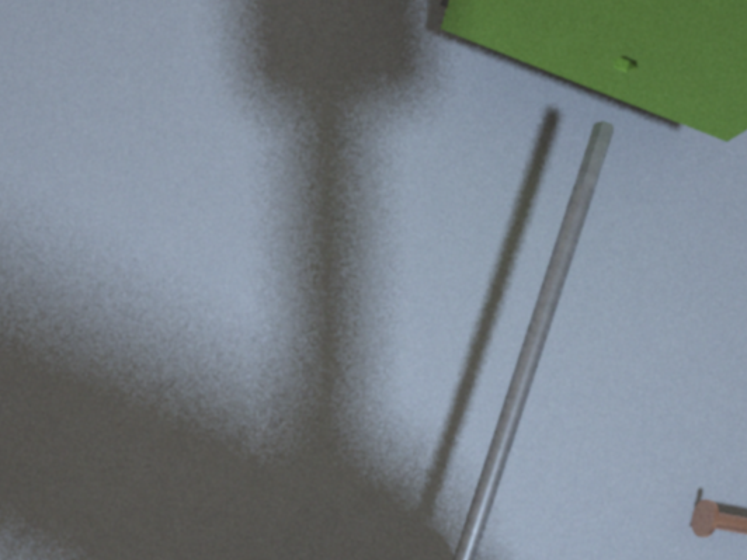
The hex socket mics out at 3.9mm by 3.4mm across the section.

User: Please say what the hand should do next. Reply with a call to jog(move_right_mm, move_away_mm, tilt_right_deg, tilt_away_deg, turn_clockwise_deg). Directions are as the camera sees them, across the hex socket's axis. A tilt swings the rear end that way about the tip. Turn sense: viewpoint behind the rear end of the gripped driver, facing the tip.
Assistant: jog(0.0, 0.0, -1, 0, 0)
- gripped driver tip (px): x=604, y=126
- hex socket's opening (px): x=625, y=64
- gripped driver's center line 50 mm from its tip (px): x=503, y=437
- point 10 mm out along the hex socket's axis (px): x=603, y=129
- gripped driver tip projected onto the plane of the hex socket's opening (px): x=625, y=64
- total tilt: 1°
